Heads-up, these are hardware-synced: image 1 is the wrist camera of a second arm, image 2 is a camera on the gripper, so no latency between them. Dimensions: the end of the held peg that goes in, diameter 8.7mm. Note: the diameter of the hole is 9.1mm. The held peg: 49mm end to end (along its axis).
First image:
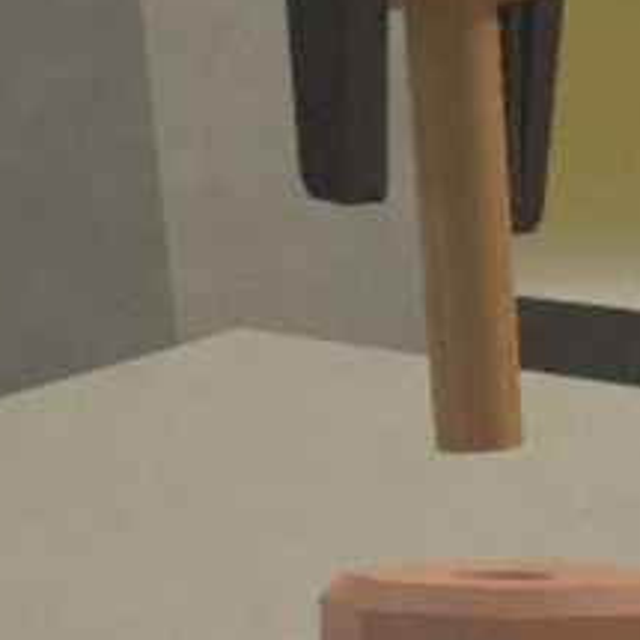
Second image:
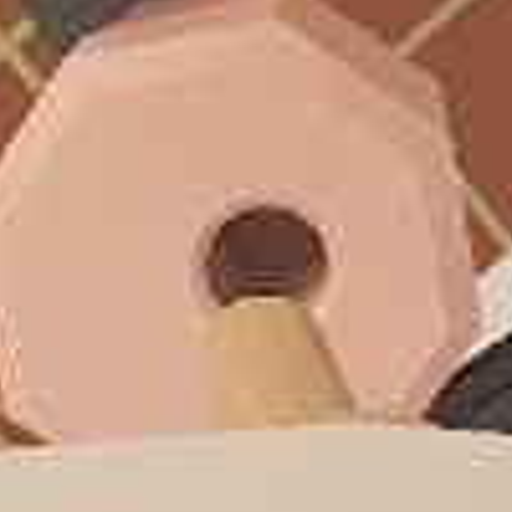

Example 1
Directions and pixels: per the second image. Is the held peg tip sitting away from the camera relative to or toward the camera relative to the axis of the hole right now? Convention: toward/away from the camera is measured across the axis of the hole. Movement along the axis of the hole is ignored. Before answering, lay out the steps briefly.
The second image: tip at (263, 357), hole at (267, 271)
The first image: tip at (479, 447), hole at (502, 575)
Let g be the gap along the axis, d the offset away from the second image's camera, and s the offset to the right in the second image
s ≈ 0.5 mm
In the second image it looks 5.8 mm out along the axis: 0.26 g + 0.97 d = 5.8
In the first image it looks 12.6 mm out along the axis: 1.0 g + 0.06 d - 0.07 s = 12.6
Solving: g = 12.5 mm, d = 2.6 mm
=> Away
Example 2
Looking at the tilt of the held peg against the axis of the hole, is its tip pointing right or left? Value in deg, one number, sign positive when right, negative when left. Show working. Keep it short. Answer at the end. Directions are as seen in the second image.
Tip at (263, 357)
10 mm back along its center line: (279, 401)
If it were straight, that would be at (257, 401)
The difference has a component of 21.8 px right
At about 15.54 px/mm, that's 21.8 / 15.54 = 1.4 mm
Its tail end leans asin(1.4 / 10) = 8° that way, so its tip points left
=> -8
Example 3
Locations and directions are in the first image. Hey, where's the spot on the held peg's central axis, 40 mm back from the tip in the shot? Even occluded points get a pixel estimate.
(450, 15)
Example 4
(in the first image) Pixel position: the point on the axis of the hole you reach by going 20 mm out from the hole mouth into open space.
(505, 369)
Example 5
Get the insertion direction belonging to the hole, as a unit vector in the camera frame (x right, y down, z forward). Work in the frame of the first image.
[-0.01, 0.99, 0.13]
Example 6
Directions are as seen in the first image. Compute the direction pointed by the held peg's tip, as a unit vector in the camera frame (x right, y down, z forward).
[0.07, 0.97, 0.25]
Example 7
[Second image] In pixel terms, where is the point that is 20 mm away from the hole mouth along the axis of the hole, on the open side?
(257, 349)
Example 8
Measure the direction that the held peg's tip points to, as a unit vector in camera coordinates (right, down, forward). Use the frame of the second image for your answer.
[-0.12, -0.31, 0.94]
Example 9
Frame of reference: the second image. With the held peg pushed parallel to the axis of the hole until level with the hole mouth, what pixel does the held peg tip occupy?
(268, 308)
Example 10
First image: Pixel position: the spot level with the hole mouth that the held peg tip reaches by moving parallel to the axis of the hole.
(478, 573)
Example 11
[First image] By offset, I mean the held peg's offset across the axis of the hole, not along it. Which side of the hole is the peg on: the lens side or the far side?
the far side
